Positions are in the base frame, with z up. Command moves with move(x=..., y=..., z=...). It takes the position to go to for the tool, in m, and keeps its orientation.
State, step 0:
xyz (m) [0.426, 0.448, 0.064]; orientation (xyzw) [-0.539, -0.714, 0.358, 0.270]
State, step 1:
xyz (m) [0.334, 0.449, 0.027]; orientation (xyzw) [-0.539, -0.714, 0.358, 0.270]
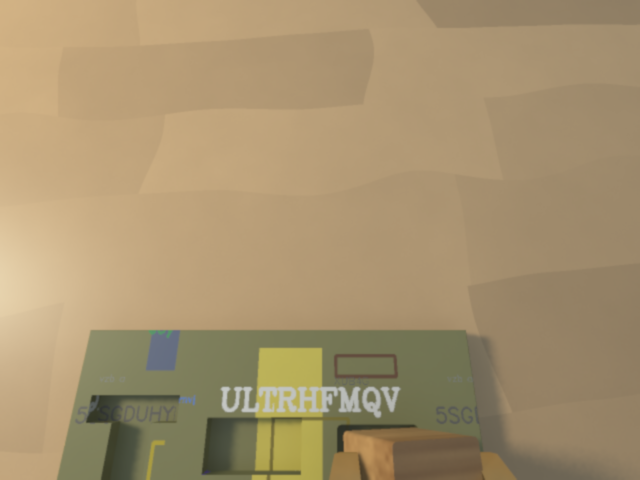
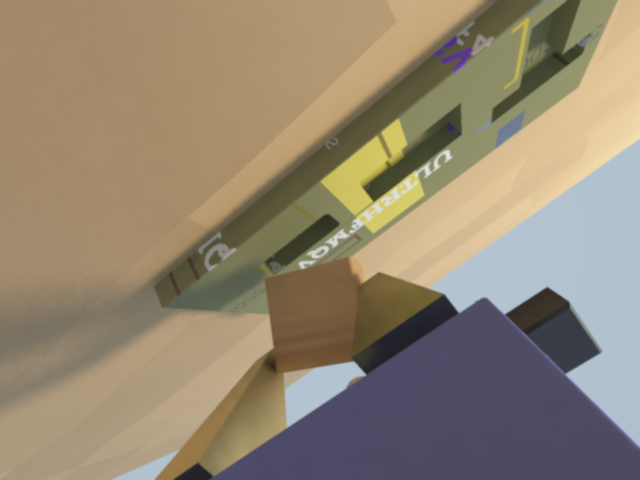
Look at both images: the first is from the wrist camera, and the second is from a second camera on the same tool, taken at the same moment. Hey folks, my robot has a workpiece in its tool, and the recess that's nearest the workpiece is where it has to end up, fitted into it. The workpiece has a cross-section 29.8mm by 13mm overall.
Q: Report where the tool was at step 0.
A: [0.426, 0.448, 0.064]
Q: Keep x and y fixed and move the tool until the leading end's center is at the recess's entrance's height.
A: move(x=0.334, y=0.449, z=0.017)
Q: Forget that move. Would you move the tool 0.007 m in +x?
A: move(x=0.341, y=0.449, z=0.027)
